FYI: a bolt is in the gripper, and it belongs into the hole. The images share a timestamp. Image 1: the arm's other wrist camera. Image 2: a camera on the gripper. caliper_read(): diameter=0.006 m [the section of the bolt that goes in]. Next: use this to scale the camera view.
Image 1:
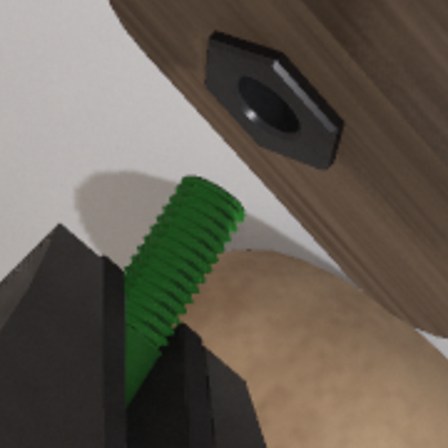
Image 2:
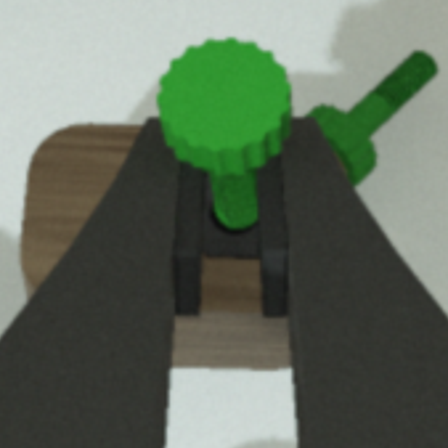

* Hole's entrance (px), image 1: (265,108)
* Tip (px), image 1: (214,195)
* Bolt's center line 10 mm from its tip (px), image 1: (148,301)
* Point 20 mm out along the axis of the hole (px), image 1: (108,284)
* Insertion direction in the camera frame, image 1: [0.65, -0.72, 0.24]
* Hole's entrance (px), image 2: (234,211)
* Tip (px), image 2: (239,207)
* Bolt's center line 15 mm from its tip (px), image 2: (231,150)
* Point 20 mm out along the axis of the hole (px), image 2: (250,140)
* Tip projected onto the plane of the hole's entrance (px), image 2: (231,240)
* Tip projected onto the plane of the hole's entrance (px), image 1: (294,106)
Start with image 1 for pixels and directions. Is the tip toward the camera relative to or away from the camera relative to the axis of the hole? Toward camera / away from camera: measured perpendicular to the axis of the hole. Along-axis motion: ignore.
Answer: Toward
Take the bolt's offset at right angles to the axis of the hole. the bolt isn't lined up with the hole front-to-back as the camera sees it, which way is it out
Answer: forward, toward the camera
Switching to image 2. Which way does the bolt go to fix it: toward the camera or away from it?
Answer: Away from the camera, 4.4 mm.
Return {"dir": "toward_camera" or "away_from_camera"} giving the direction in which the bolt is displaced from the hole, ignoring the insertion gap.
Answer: {"dir": "toward_camera"}
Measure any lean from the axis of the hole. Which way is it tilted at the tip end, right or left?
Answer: right
